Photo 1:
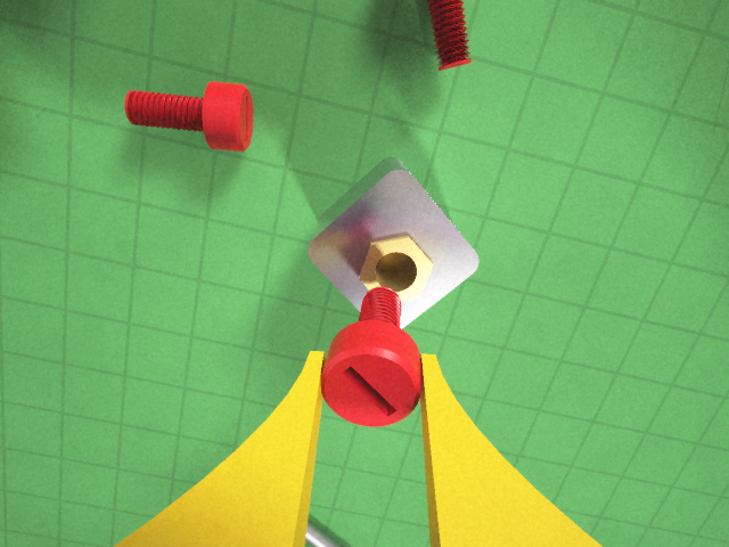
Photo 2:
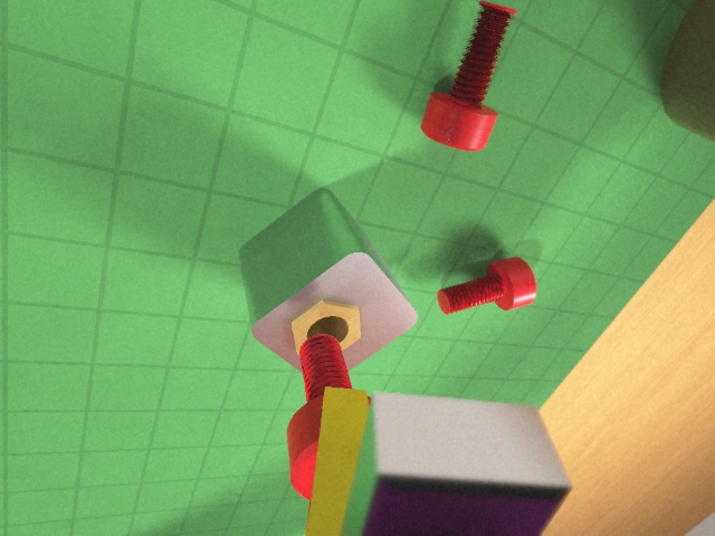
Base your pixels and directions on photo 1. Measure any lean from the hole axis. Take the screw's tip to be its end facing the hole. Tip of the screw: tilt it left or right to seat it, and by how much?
Left by 7°
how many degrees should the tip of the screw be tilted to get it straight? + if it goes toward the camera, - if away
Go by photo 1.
-6°
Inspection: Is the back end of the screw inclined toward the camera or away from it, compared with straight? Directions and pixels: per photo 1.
The back end is inclined 6° away from the camera.
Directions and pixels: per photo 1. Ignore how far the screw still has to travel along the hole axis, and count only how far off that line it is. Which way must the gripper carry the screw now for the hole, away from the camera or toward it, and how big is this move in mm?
Toward the camera, 5.0 mm.
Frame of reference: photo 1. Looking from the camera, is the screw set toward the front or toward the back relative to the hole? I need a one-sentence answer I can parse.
It is set toward the back.
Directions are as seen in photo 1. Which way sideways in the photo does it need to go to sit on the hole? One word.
right
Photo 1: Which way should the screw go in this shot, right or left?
It should go right.
